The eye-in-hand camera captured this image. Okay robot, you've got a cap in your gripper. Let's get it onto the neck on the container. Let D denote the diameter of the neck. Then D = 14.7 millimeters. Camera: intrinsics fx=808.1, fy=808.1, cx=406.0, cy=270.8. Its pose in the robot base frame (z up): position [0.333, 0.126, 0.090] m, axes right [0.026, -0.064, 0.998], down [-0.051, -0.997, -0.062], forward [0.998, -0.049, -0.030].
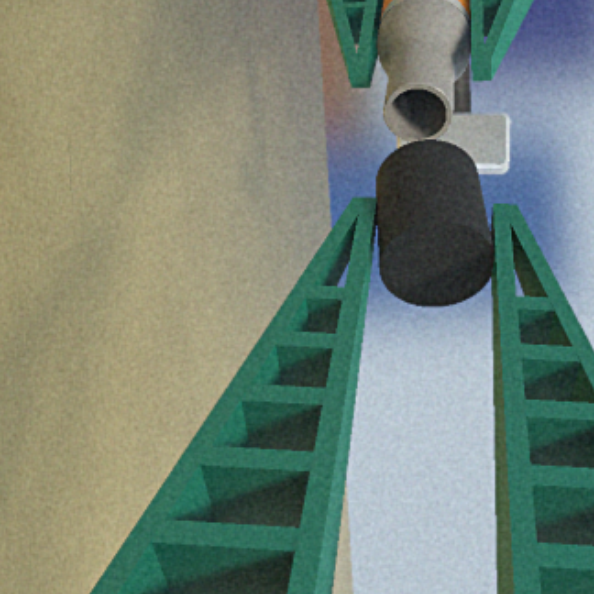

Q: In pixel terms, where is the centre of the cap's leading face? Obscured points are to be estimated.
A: (427,182)

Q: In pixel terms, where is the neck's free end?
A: (418,114)

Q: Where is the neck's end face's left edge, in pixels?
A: (383,111)

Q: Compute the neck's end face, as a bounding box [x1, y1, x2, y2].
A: [383, 82, 453, 144]

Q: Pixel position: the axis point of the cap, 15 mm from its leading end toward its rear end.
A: (433,233)

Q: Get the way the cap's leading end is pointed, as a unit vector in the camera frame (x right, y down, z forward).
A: [-0.05, -0.68, 0.73]

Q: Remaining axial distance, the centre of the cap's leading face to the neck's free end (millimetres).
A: 22 mm

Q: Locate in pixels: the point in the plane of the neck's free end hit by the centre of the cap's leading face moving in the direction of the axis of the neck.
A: (431,121)

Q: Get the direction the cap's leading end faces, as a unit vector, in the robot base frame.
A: [0.76, 0.65, -0.03]

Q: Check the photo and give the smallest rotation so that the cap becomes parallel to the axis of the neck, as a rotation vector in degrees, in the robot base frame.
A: [4, -5, -2]

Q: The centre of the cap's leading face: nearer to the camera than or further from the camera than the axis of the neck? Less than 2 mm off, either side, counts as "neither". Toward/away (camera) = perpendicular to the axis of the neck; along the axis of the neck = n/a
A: neither

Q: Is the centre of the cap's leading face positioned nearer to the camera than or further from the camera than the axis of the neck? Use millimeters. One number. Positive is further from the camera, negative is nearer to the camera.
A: 2

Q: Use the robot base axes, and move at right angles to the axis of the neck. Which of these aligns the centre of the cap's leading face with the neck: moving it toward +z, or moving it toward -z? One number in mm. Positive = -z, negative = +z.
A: 3

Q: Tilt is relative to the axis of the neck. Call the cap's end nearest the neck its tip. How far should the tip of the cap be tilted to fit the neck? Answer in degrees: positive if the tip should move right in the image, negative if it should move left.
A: +6°

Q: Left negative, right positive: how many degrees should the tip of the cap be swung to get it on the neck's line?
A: 6°

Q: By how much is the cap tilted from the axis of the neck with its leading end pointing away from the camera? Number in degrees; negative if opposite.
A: -1

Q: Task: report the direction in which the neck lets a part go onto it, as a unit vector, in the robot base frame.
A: [0.78, 0.63, 0.08]

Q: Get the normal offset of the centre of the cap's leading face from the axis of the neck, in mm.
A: 3 mm
